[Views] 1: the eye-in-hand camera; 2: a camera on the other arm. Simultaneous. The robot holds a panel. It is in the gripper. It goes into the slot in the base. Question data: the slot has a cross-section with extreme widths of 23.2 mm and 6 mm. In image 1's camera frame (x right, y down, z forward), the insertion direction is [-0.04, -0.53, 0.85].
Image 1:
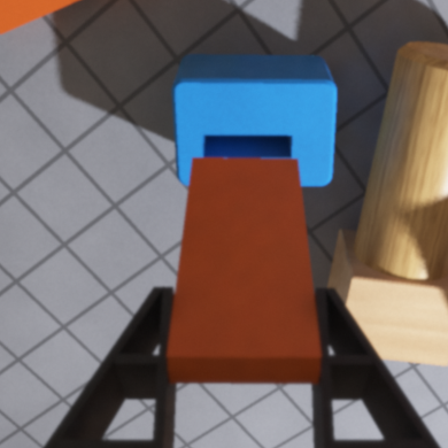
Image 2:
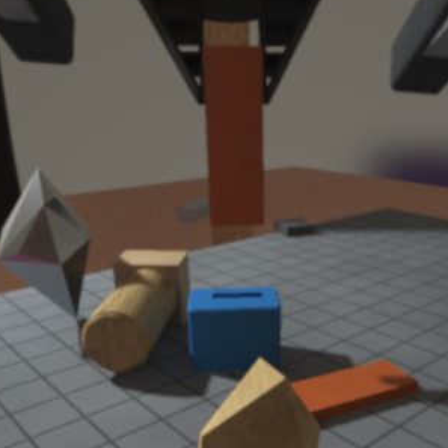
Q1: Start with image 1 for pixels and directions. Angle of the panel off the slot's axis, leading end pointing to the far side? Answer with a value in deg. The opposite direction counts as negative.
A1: -7

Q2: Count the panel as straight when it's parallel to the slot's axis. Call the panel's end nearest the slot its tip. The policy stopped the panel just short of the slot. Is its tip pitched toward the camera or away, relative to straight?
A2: Its tip is pitched toward the camera.

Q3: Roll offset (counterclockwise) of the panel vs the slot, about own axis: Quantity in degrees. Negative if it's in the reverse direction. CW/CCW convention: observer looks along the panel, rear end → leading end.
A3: -1

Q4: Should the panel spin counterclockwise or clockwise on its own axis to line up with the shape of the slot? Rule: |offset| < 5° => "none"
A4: none

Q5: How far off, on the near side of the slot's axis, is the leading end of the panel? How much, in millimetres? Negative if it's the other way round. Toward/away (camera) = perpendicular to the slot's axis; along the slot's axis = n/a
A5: 5.4

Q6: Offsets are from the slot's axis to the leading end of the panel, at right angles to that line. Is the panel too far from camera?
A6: No
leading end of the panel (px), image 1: [245, 169]
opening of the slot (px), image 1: [247, 146]
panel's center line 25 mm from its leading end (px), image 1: [245, 227]
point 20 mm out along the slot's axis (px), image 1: [247, 172]
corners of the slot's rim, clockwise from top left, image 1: [202, 134], [292, 135], [291, 158], [203, 157]
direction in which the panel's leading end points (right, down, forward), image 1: [-0.03, -0.63, 0.77]
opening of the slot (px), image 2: [237, 295]
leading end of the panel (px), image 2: [237, 225]
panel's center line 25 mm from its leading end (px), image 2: [235, 163]
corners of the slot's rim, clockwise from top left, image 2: [212, 293], [262, 292], [263, 296], [212, 298]
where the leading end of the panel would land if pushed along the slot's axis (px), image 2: [239, 299]
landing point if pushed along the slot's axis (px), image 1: [245, 125]

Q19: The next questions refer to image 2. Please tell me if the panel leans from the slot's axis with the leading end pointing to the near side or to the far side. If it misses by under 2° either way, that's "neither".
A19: near side
